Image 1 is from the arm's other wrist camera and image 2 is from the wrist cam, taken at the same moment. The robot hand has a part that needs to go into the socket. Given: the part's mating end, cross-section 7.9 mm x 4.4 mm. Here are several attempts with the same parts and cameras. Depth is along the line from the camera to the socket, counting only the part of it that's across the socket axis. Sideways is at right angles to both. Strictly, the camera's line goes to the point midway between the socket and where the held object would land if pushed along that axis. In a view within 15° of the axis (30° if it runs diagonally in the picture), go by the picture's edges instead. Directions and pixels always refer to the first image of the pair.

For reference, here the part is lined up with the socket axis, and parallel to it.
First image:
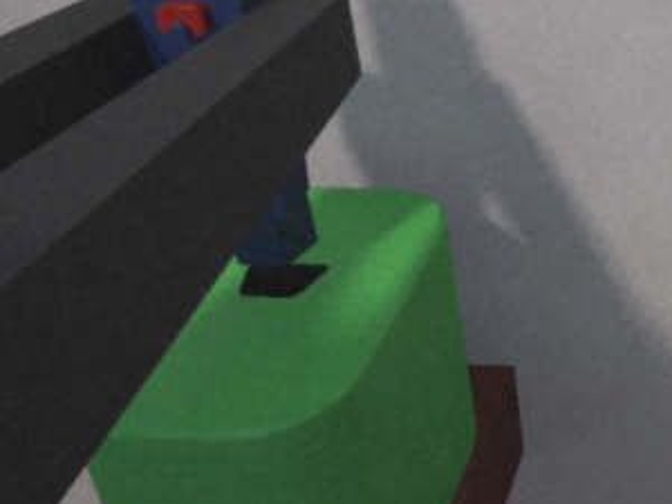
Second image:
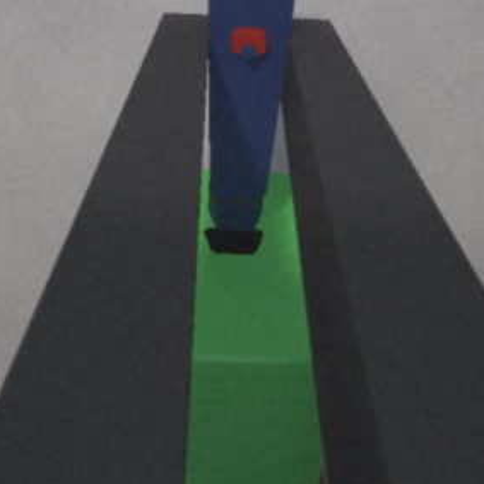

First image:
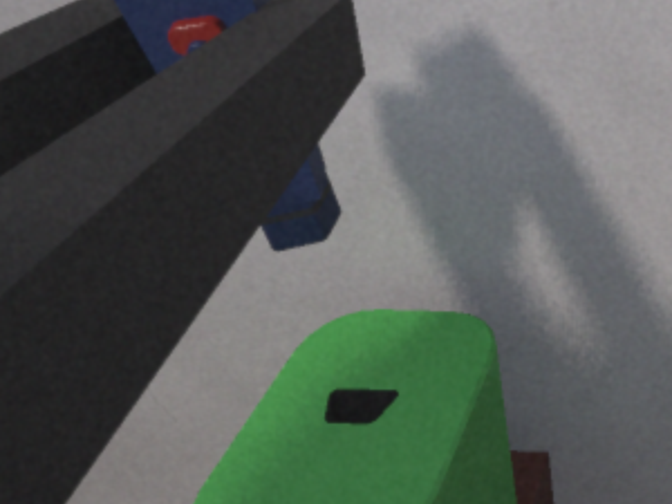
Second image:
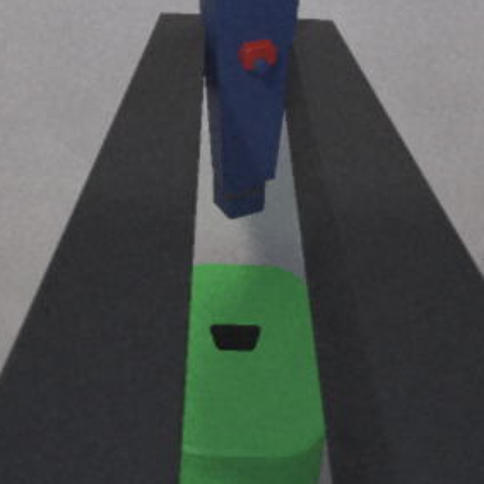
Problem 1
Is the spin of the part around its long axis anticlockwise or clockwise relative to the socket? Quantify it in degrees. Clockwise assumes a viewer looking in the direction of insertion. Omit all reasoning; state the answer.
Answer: Anticlockwise, 19°

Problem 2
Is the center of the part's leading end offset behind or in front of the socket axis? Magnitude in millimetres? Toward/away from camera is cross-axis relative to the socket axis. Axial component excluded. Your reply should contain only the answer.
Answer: In front, 1.4 mm
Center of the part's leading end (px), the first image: (302, 233)
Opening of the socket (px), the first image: (357, 406)

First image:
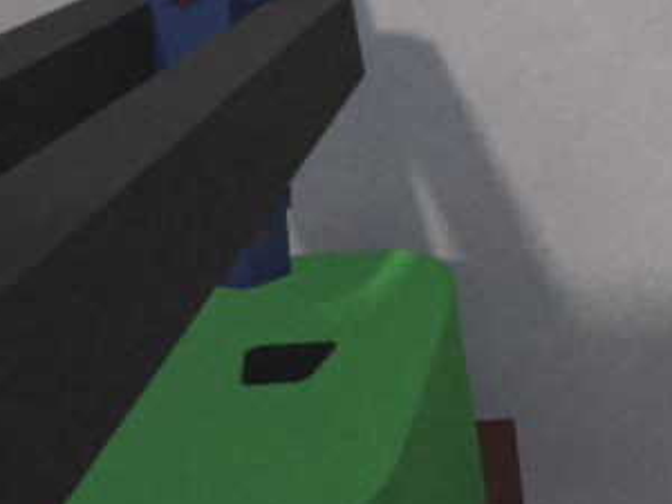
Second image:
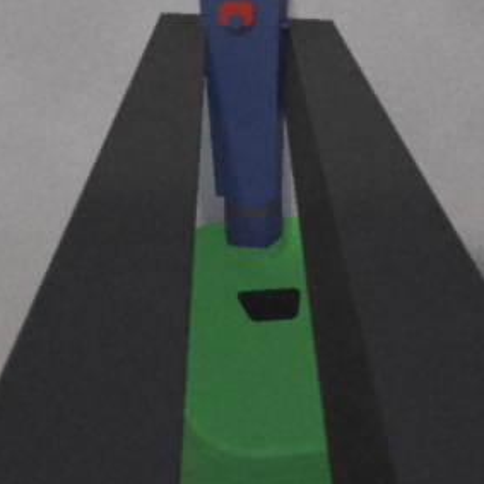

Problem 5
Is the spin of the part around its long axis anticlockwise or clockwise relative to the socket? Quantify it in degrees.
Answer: Clockwise, 22°

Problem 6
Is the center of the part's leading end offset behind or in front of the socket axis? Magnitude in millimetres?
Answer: Behind, 3.4 mm
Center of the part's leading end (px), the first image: (243, 279)
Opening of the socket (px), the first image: (284, 363)

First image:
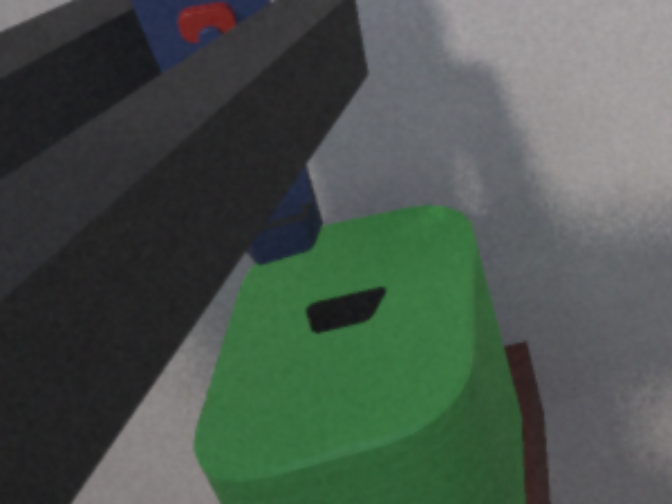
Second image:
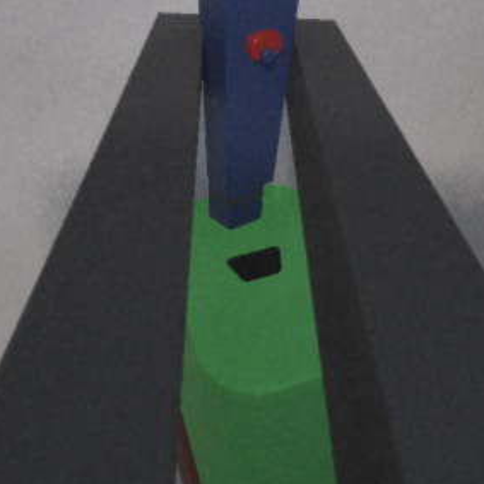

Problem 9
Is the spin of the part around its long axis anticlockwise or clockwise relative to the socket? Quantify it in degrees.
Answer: Anticlockwise, 12°
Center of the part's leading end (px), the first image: (285, 246)
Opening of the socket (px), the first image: (344, 310)

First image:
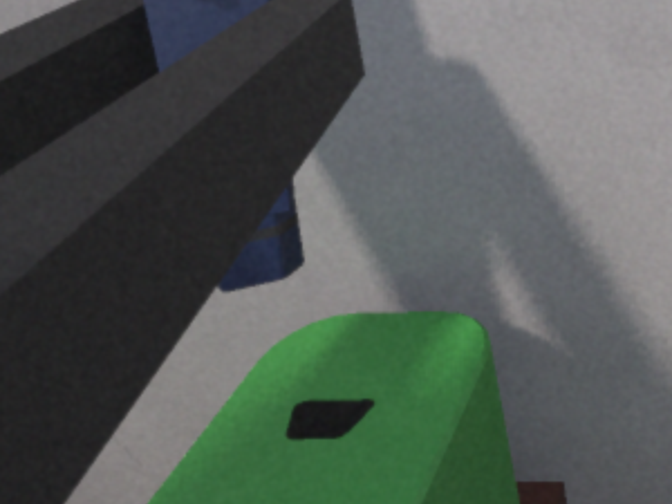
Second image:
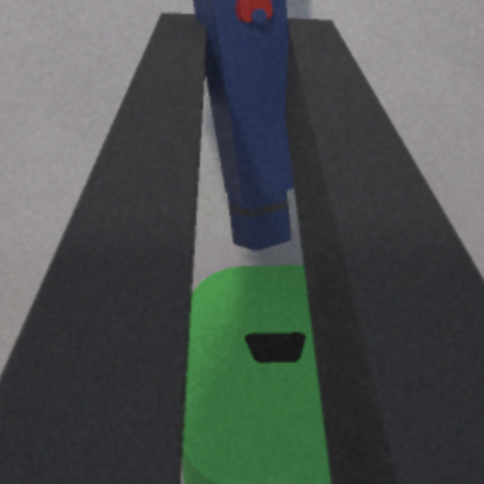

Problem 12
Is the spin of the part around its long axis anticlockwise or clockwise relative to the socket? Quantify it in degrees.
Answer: Anticlockwise, 26°

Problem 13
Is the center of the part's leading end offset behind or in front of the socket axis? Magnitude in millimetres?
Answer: In front, 0.6 mm
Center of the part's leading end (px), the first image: (257, 279)
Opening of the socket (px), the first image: (325, 419)
